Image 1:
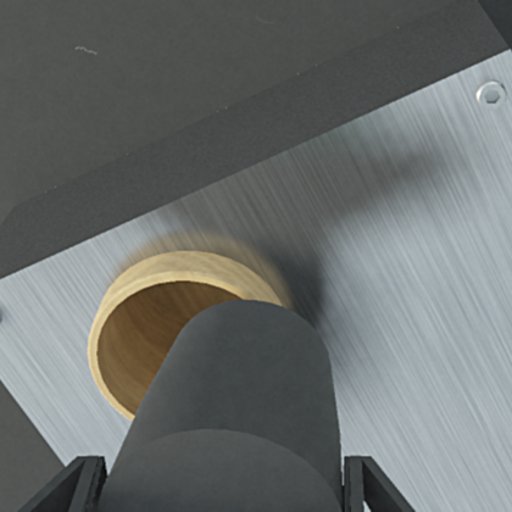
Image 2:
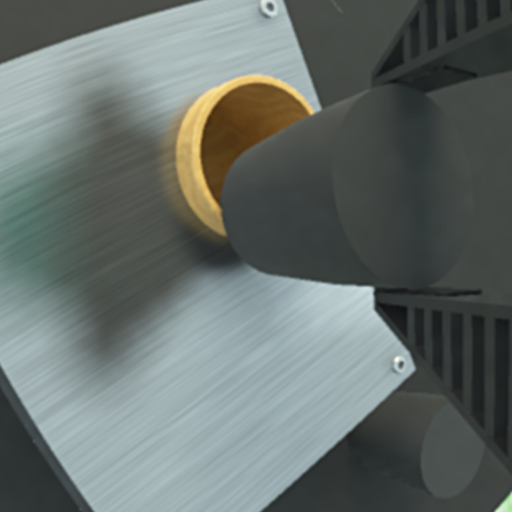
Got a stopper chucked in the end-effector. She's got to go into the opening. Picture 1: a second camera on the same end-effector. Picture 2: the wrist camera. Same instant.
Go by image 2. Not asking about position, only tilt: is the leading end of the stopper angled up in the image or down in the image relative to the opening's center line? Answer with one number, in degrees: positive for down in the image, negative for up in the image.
2.3
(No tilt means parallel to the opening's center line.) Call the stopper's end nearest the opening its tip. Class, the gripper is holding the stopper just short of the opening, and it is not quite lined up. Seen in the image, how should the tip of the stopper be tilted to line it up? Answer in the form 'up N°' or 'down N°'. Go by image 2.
up 2.3°
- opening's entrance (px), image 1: x=187, y=359
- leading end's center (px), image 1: x=250, y=368
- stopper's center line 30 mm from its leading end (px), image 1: x=226, y=498
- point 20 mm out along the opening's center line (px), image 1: x=170, y=437
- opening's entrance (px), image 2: x=266, y=155
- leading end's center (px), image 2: x=278, y=208
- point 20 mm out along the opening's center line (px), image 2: x=328, y=141
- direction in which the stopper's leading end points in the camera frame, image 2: [-0.73, 0.04, 0.68]
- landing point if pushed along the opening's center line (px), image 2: x=268, y=209
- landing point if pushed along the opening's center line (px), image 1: x=252, y=356
